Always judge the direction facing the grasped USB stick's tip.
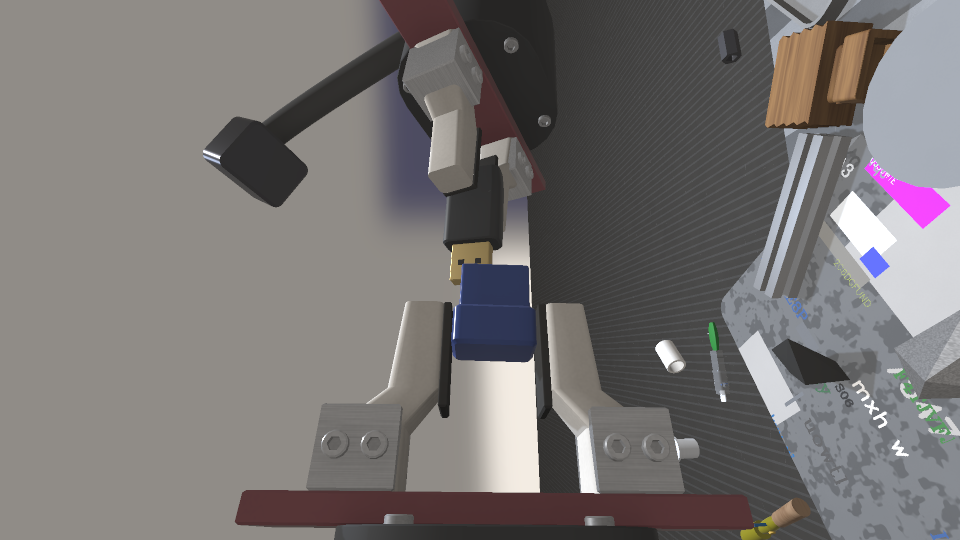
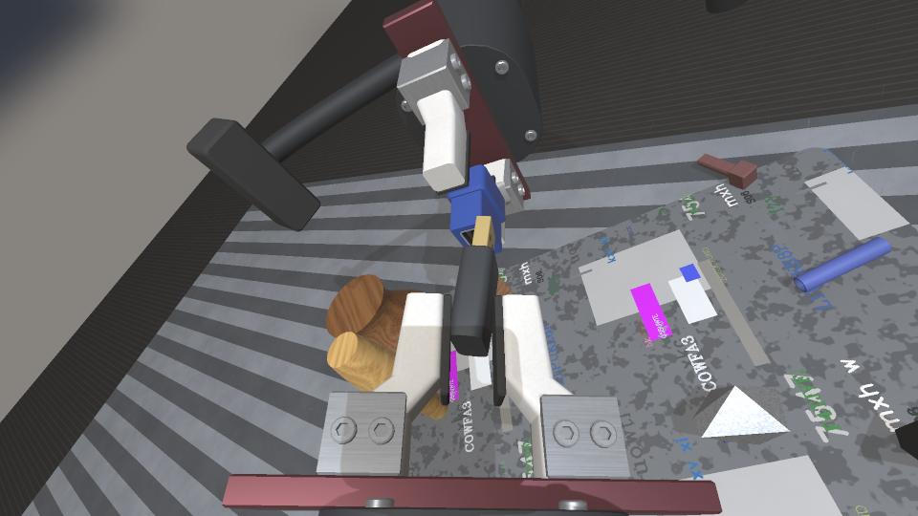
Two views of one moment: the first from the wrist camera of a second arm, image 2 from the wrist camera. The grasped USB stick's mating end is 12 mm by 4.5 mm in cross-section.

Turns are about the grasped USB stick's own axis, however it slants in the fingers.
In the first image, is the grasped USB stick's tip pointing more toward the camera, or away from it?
Toward
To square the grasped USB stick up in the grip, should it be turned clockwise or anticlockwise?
Anticlockwise
